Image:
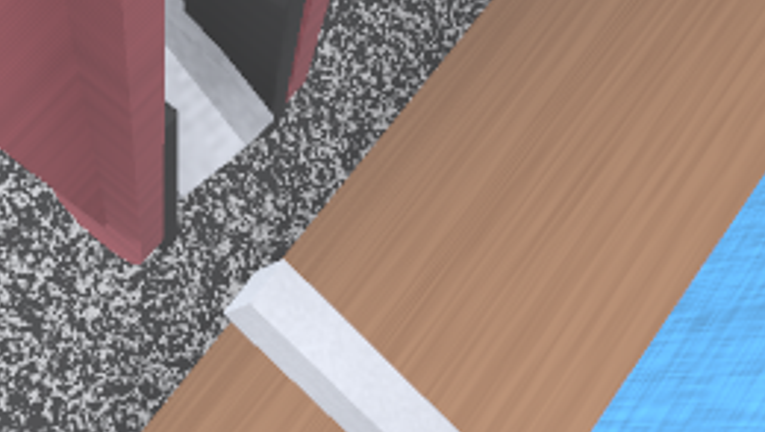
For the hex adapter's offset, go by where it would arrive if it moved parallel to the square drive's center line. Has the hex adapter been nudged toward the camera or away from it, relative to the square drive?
Toward it

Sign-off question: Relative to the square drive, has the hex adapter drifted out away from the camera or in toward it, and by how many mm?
In toward the camera, 9.9 mm

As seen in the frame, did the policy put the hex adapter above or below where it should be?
Above

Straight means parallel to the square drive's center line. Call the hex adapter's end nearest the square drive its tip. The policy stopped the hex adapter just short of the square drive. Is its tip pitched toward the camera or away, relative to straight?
Its tip is pitched toward the camera.

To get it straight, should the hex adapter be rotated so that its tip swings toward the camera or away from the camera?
Away from the camera

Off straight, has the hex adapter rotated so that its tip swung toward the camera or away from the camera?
Toward the camera

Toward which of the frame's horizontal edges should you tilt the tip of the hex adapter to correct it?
Toward the top edge

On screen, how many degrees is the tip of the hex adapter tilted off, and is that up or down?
7°, down

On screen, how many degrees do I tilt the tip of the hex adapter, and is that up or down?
7°, up
